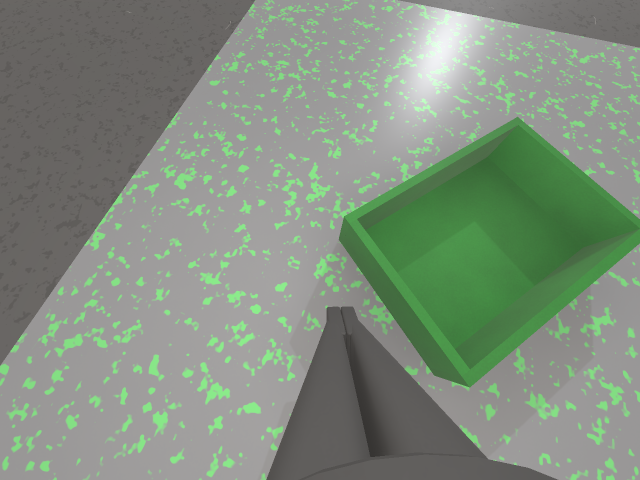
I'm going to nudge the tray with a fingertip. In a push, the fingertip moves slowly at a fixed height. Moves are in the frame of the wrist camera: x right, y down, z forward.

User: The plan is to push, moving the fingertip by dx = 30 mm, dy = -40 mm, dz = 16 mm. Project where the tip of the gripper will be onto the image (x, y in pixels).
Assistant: (400, 234)

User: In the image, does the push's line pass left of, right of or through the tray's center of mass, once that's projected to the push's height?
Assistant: Left of it

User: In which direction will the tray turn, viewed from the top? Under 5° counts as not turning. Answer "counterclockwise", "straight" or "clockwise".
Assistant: clockwise

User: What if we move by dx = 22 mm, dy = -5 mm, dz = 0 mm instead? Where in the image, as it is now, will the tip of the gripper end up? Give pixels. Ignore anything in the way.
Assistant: (393, 319)

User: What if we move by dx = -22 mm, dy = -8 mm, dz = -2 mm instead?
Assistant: (286, 313)

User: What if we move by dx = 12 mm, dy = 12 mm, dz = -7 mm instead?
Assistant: (372, 368)
